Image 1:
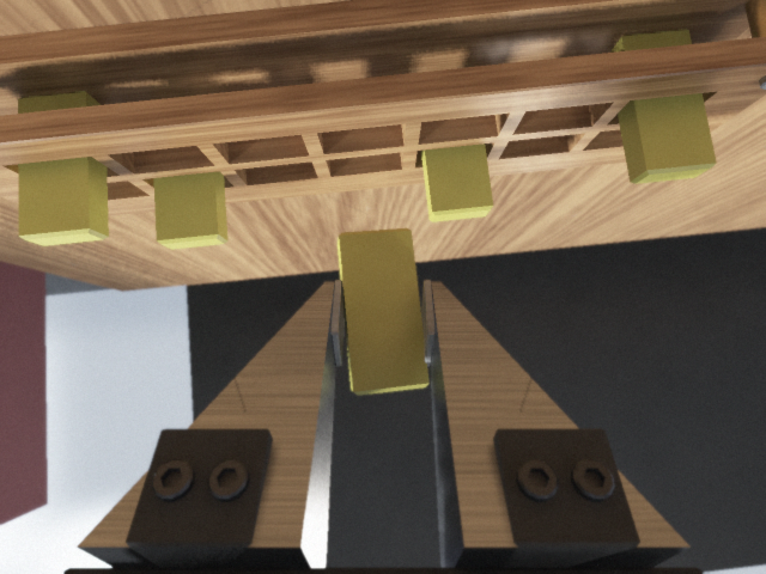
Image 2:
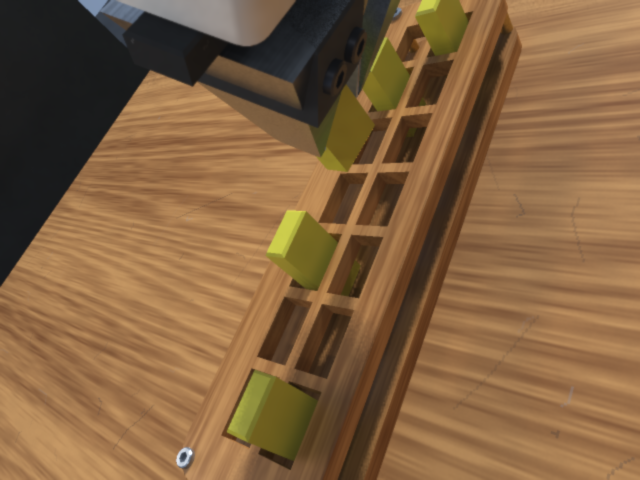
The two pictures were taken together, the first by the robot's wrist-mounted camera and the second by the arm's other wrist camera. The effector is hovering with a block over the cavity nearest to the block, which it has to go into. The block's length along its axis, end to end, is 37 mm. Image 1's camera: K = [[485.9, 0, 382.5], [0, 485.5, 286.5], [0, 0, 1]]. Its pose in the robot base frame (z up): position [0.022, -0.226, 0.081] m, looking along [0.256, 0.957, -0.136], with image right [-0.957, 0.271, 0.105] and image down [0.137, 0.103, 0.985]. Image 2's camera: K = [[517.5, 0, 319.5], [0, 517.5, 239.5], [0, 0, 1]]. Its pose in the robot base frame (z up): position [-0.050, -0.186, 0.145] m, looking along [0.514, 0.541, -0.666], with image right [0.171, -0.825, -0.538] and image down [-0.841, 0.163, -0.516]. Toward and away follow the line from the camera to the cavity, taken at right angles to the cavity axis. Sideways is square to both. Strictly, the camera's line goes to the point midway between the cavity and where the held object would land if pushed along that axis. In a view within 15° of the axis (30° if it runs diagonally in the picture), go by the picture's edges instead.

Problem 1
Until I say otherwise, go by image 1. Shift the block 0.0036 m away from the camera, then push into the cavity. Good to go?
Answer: Not yet. Roll the block 8° counterclockwise, as seen from its back end. Then make that move, and push it straight in.

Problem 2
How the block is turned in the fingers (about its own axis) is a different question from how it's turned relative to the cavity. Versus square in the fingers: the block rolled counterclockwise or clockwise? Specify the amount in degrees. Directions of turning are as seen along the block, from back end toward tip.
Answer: 7° clockwise

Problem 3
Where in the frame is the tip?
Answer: (373, 233)

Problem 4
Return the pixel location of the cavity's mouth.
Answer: (362, 140)

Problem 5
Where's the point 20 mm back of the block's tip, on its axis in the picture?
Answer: (381, 316)

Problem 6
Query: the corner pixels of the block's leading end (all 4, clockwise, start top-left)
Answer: (342, 232), (406, 227), (402, 235), (340, 239)

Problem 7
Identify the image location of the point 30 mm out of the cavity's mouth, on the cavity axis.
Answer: (374, 254)

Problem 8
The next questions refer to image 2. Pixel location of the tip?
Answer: (352, 149)

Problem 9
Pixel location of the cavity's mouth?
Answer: (382, 198)

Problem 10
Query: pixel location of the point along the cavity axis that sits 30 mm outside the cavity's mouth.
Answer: (335, 140)

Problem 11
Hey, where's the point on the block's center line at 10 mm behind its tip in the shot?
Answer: (334, 126)

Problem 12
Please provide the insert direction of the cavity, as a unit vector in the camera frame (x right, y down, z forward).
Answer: [0.54, 0.52, 0.67]

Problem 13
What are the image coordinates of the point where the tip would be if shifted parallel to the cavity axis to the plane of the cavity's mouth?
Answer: (391, 198)

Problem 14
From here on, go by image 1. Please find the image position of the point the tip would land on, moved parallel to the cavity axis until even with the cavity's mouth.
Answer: (362, 133)
